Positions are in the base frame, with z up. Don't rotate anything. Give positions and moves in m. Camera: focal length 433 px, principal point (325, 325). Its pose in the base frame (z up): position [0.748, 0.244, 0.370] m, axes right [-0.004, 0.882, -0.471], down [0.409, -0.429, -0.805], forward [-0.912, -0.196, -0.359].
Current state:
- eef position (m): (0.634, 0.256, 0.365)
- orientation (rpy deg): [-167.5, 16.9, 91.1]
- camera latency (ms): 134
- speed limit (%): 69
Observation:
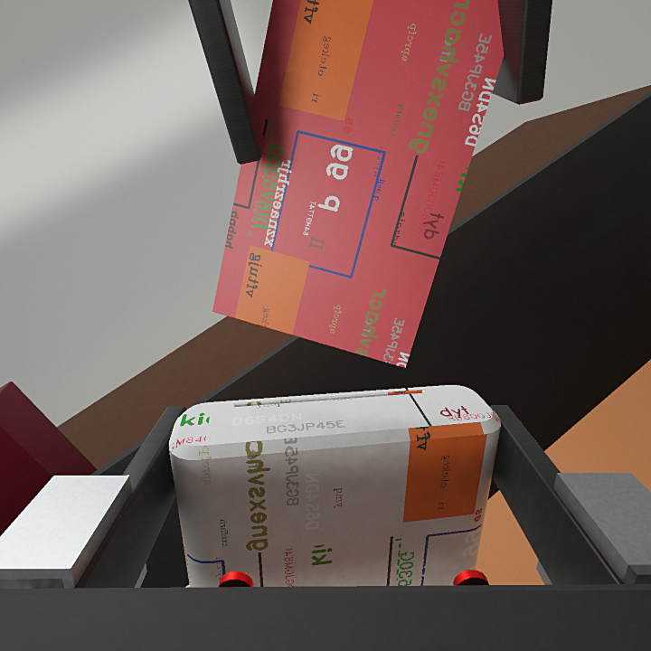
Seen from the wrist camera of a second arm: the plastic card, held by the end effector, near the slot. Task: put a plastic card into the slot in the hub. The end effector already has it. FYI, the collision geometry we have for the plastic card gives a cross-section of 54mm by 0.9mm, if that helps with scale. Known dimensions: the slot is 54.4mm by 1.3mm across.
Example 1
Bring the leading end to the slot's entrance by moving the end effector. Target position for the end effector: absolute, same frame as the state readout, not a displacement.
(0.634, 0.253, 0.345)
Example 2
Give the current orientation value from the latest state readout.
[-167.5, 16.9, 91.1]
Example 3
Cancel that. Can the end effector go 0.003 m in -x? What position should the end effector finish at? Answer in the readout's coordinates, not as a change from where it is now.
(0.631, 0.256, 0.365)
